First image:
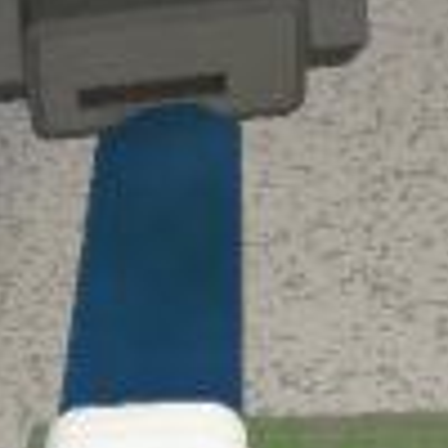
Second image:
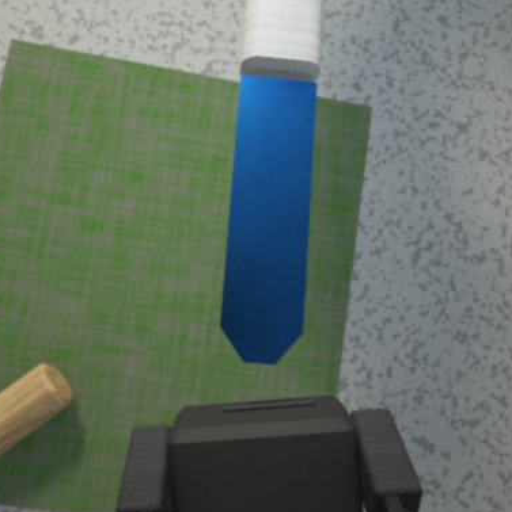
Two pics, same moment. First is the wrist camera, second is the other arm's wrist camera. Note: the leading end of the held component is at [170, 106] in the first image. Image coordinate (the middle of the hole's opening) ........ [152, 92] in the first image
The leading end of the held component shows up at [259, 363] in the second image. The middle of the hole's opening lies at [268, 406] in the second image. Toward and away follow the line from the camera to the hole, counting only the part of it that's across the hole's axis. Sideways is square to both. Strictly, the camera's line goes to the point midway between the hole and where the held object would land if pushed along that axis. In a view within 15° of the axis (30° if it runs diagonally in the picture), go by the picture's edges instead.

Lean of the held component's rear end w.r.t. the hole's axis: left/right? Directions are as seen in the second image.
Right
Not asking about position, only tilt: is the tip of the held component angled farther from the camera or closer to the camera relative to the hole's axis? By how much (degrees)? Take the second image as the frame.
Closer, 10°
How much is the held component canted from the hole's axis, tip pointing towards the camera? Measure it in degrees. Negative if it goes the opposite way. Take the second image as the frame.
10
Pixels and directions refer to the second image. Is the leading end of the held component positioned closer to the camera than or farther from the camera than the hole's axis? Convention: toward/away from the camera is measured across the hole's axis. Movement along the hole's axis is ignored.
Closer
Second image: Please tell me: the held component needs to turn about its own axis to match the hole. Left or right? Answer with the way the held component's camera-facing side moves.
Left
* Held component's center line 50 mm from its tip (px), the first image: [156, 311]
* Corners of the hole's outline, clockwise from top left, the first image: [78, 91], [225, 75], [225, 94], [79, 110]
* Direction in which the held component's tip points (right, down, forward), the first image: [0.16, -0.66, 0.74]
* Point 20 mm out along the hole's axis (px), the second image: [261, 324]
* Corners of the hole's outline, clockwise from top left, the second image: [223, 407], [313, 400], [315, 404], [223, 411]
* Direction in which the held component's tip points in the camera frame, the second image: [-0.08, 0.99, -0.15]
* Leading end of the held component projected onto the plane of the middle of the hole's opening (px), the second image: [263, 408]
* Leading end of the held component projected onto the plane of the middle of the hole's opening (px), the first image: [161, 83]
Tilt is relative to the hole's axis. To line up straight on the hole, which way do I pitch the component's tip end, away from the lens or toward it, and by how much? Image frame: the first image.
Away from the lens, 7°
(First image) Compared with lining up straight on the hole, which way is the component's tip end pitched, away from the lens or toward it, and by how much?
Toward the lens, 7°
